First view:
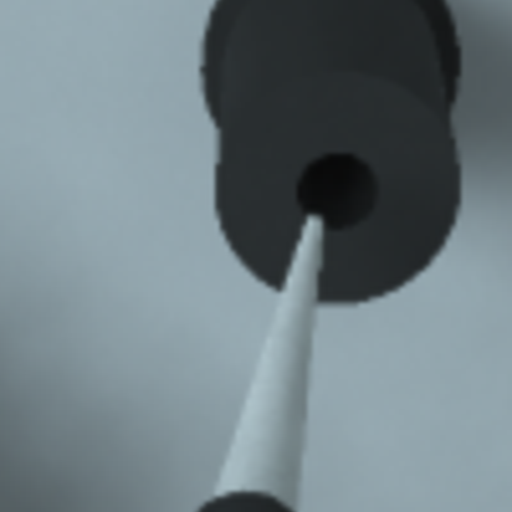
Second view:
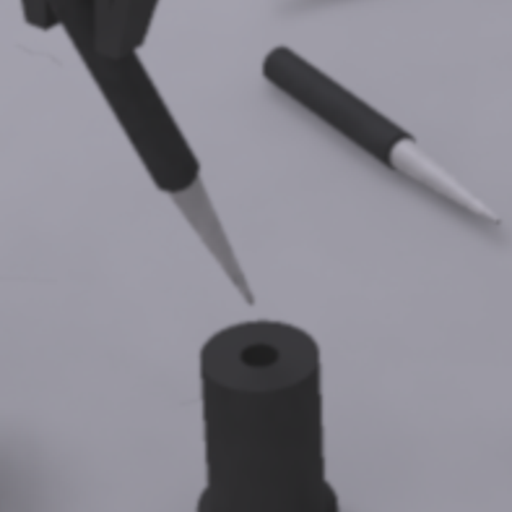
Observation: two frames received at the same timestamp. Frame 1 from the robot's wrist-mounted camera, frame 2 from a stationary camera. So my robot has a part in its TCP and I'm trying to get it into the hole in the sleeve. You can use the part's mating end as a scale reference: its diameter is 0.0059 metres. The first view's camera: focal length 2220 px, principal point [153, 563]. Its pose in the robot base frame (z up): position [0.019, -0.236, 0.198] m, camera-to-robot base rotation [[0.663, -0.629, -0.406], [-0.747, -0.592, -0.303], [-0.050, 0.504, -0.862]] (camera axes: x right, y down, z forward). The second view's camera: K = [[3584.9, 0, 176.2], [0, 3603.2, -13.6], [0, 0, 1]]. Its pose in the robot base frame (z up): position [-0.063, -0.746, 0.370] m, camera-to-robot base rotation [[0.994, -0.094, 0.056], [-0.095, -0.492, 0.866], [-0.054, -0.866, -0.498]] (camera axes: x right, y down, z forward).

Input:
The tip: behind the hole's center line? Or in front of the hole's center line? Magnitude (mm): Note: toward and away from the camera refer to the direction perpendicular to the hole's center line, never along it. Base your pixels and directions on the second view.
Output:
behind, 2.0 mm

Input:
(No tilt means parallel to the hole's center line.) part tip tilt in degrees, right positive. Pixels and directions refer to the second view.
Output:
20

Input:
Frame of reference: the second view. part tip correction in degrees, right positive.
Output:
-20

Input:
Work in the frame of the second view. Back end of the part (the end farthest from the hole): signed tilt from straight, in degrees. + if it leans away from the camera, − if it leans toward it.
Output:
-10°

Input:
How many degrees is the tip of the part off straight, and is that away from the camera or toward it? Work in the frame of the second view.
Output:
10°, away from the camera
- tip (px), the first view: [314, 223]
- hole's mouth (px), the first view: [337, 191]
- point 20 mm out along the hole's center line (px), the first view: [343, 294]
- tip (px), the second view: [251, 302]
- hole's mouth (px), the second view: [259, 355]
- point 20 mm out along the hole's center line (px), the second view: [254, 251]
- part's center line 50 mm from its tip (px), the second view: [125, 84]
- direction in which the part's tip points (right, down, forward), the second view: [0.39, 0.70, 0.59]
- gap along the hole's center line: 8.9 mm
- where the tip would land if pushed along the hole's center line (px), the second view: [254, 348]
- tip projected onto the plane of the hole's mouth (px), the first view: [313, 180]
